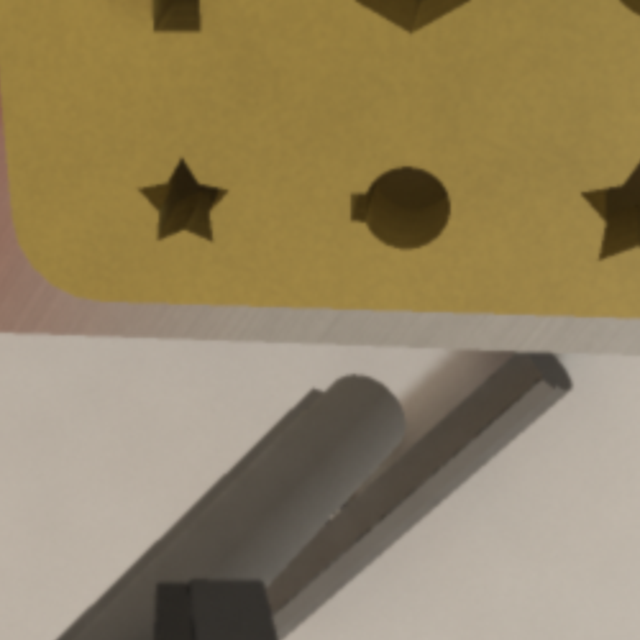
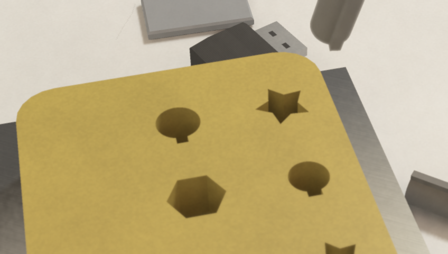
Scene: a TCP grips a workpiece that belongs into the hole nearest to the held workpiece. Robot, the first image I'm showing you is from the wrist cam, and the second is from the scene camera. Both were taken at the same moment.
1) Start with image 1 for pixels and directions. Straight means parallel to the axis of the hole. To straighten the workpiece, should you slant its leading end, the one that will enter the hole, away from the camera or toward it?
away
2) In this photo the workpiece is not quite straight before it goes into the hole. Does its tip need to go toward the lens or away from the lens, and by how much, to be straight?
Away from the lens, 9°
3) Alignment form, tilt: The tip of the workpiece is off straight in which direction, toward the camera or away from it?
The tip is off straight by 9° toward the camera.
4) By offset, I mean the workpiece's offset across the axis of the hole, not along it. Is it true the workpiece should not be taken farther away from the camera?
Yes
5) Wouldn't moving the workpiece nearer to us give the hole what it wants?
Yes
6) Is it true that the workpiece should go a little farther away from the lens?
No
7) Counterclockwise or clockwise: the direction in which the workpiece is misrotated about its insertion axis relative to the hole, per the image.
clockwise
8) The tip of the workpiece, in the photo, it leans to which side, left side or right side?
right
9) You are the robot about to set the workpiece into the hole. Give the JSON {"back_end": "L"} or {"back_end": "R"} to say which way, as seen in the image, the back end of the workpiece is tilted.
{"back_end": "L"}
